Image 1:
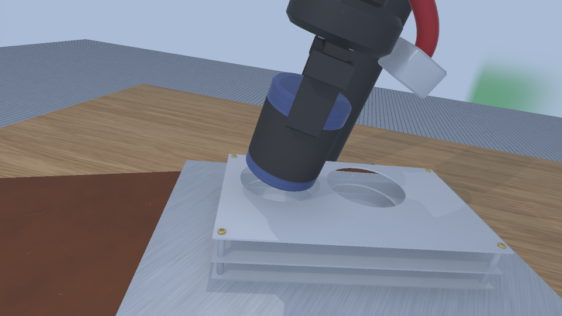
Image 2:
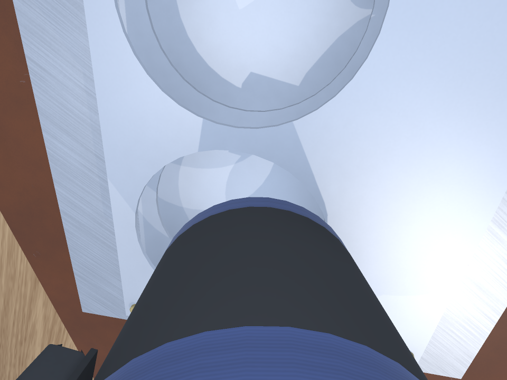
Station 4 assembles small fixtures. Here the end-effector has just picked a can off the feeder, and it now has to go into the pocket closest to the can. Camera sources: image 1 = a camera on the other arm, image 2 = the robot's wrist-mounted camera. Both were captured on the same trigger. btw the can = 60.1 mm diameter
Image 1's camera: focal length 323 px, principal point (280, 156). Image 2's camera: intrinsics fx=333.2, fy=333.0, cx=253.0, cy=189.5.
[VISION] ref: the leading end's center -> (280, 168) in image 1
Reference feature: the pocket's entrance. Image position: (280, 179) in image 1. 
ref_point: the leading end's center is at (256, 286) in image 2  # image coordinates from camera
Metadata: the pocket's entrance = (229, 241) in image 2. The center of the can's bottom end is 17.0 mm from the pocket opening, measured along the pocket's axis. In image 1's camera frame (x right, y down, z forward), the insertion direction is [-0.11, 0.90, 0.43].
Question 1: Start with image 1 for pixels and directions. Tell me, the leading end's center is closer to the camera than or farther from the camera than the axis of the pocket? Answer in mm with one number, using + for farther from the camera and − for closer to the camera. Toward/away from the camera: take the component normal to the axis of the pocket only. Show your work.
Image 1: leading end at (280, 168), pocket at (280, 179)
Image 2: leading end at (256, 286), pocket at (229, 241)
Let g be the gap along the axis, d the offset away from image 1's camera, and s the offset to the right in image 1
s ≈ -1.0 mm
In image 1 it looks 8.6 mm out along the axis: 0.87 g + 0.49 d = 8.6
In image 2 it looks 12.5 mm across the axis (right is positive): -1.0 d - 0.09 s = 12.5
Solving: g = 16.9 mm, d = -12.4 mm
Final answer: -12.4
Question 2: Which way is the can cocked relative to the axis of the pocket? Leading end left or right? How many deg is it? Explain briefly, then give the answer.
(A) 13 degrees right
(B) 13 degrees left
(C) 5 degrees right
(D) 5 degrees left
Leading end at (280, 168)
30 mm back along its center line: (293, 138)
If it were straight, that would be at (284, 134)
The difference has a component of 8.9 px right
At about 1.29 px/mm, that's 8.9 / 1.29 = 6.9 mm
Its tail end leans asin(6.9 / 30) = 13° that way, so its leading end points left
Final answer: B
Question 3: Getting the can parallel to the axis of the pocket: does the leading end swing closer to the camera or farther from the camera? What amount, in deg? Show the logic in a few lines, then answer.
Leading end at (280, 168)
30 mm back along its center line: (293, 138)
If it were straight, that would be at (284, 134)
The difference has a component of 1.3 px closer to the camera
At about 0.48 px/mm, that's 1.3 / 0.48 = 2.7 mm
Its tail end leans asin(2.7 / 30) = 5° that way, so its leading end points farther from the camera
Final answer: 5 degrees closer
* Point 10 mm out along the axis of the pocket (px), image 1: (281, 169)
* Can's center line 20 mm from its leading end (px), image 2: (257, 329)
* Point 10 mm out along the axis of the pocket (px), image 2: (223, 259)
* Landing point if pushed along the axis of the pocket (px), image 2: (262, 252)
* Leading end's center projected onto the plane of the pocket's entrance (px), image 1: (278, 186)
